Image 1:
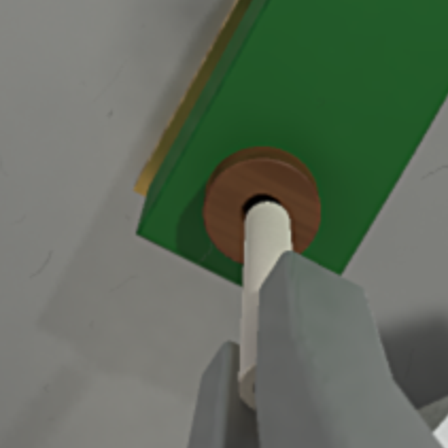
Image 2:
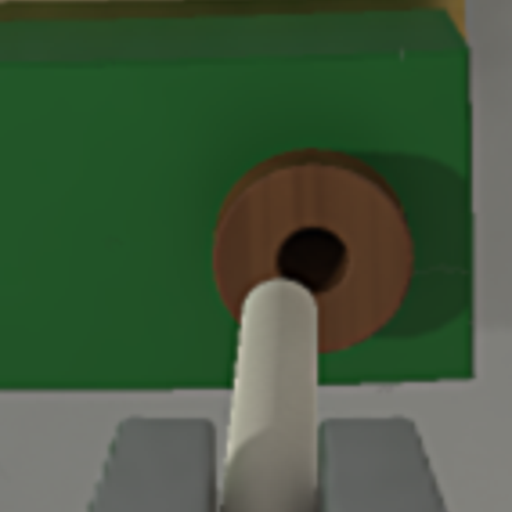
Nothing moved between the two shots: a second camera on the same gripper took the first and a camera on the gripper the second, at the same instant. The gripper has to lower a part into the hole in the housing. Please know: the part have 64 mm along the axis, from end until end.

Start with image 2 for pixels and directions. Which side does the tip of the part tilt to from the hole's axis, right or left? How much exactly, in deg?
1° right

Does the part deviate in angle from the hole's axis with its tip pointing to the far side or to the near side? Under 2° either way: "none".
none

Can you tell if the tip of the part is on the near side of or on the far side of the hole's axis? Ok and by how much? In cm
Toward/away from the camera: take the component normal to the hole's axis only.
0.11 cm to the far side
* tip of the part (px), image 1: (267, 222)
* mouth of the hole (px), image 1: (262, 214)
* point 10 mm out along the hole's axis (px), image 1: (262, 233)
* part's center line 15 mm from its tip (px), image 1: (268, 251)
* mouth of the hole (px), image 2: (313, 261)
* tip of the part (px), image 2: (280, 314)
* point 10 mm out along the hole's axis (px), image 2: (315, 288)
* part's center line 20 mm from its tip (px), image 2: (276, 385)
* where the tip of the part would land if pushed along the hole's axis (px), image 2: (279, 272)
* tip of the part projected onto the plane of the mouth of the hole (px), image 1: (266, 195)

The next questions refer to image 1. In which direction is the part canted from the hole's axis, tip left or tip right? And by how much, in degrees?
0°
